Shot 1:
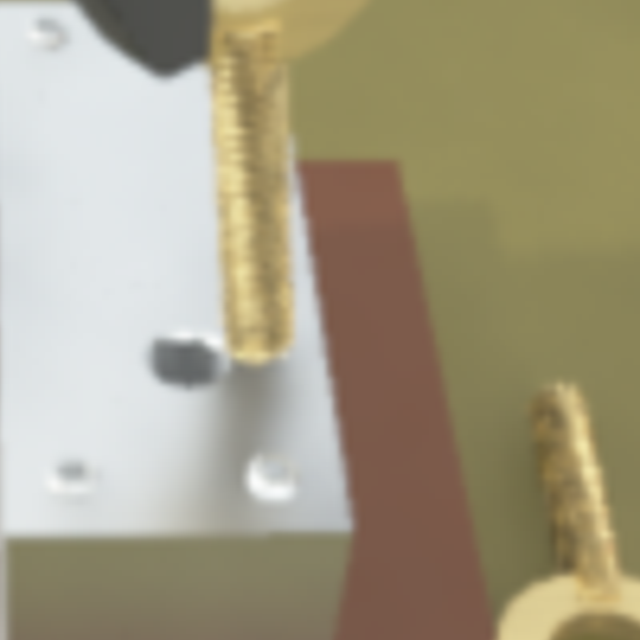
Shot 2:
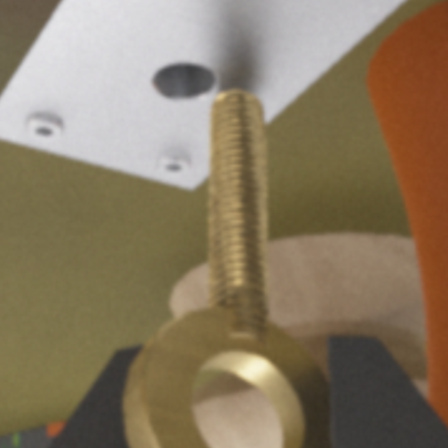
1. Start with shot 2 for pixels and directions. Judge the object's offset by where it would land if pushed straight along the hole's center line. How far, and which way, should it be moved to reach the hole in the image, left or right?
5.4 mm left

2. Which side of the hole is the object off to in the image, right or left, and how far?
Right, 5.4 mm

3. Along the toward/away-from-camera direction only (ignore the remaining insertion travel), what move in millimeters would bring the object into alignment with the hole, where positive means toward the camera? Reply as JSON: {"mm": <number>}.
{"mm": 2.6}

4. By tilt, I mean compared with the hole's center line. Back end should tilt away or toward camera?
away

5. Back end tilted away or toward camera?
toward

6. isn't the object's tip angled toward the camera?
no

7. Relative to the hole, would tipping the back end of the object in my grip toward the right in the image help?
Yes

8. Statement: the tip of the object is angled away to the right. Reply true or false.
true

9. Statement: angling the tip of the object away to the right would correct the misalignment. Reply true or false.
false
